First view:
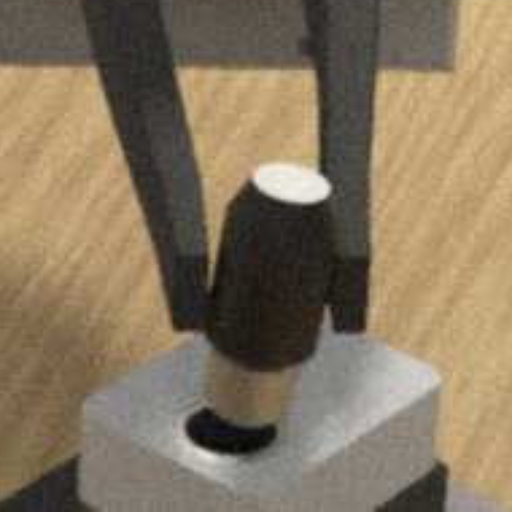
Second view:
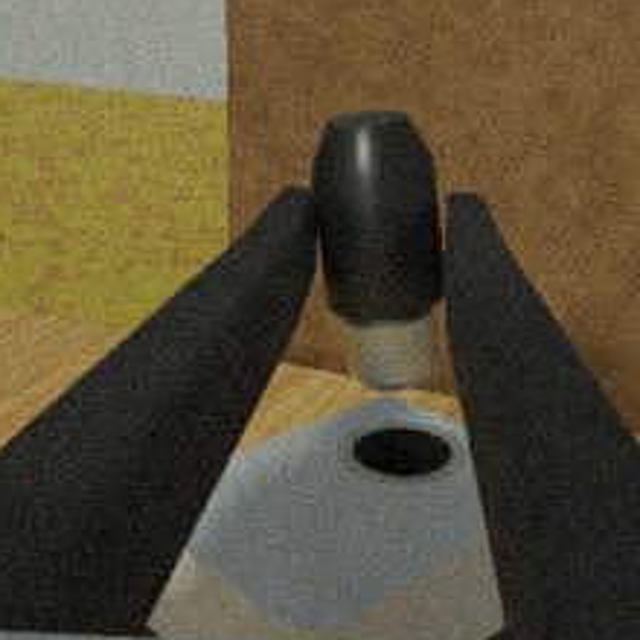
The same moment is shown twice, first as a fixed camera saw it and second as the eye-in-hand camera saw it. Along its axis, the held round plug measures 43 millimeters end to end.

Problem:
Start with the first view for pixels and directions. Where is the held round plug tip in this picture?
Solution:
[245, 409]
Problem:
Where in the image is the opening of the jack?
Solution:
[230, 430]
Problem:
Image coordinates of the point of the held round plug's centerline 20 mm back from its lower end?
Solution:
[266, 304]
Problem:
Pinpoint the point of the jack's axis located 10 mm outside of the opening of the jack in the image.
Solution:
[233, 379]
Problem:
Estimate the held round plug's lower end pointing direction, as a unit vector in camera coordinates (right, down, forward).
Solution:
[-0.17, 0.91, 0.37]
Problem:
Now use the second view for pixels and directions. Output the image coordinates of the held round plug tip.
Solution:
[395, 376]
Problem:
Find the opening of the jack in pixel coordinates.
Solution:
[402, 451]
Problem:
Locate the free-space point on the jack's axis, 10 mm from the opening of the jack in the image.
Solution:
[403, 392]
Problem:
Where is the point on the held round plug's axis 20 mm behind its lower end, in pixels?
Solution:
[382, 260]
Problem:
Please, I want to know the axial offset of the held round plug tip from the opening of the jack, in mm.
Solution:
9
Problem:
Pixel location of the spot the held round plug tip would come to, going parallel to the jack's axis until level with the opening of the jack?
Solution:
[394, 427]
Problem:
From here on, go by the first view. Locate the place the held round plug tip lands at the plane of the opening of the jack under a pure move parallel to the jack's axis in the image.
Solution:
[242, 456]
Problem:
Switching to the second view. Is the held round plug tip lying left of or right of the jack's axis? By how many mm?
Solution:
1 mm left
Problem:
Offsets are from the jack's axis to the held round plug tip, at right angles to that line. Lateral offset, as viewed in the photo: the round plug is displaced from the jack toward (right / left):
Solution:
Left
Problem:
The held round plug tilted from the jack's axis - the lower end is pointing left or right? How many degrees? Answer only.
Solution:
7° right
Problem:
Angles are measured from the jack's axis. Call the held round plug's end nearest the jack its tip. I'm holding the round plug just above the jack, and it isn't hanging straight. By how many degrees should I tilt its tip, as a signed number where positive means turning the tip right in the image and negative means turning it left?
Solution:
-7°
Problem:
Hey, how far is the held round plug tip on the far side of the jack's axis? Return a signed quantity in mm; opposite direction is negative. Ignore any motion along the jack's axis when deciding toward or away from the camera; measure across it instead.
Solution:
8
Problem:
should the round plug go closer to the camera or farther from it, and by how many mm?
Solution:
closer to the camera, 8 mm
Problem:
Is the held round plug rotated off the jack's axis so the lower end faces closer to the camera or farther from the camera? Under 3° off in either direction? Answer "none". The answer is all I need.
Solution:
none
